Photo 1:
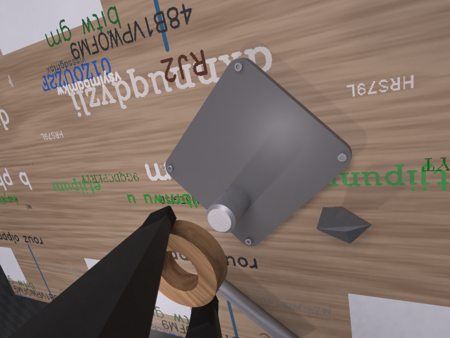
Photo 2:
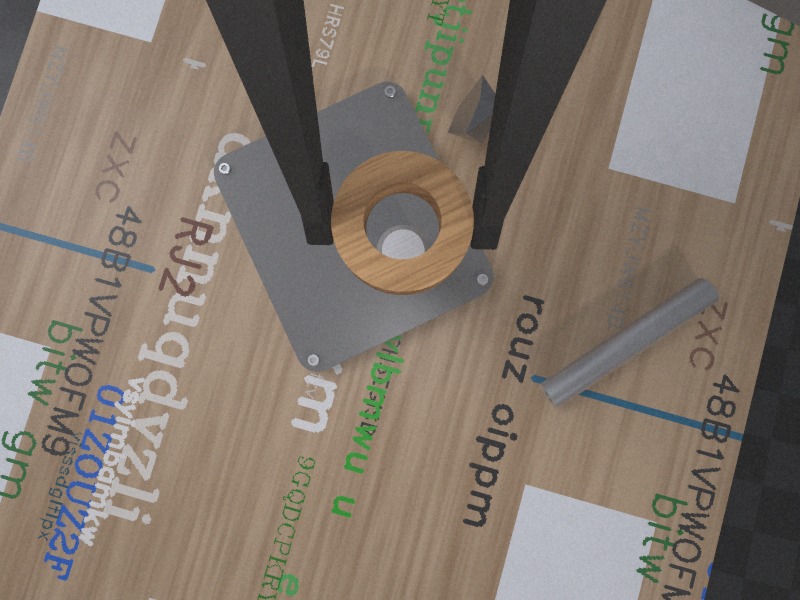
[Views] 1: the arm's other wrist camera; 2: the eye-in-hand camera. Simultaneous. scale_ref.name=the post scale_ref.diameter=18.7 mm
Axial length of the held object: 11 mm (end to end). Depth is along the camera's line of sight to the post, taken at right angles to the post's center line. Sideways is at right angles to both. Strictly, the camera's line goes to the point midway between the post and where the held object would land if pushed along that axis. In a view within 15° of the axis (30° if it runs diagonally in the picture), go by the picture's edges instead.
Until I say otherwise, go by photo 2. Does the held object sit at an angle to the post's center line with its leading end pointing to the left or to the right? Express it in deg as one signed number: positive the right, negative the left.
0
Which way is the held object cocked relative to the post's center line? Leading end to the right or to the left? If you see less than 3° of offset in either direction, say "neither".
neither
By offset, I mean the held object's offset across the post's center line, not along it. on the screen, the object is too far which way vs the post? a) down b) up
b
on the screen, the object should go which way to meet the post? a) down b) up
a
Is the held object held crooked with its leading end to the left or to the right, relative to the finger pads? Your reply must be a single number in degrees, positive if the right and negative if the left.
0
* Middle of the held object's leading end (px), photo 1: (190, 255)
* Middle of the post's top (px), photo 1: (219, 220)
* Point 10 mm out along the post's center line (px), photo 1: (211, 229)
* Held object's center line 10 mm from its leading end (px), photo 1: (178, 269)
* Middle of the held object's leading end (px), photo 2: (402, 228)
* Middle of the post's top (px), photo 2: (403, 250)
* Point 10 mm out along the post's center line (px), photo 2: (403, 245)
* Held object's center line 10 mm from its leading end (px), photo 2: (402, 221)
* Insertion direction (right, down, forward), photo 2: [0.00, 0.07, 1.00]
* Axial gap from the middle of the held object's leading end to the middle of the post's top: 33 mm
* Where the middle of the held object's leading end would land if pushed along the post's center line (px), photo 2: (403, 247)
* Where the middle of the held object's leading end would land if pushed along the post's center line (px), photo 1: (220, 220)
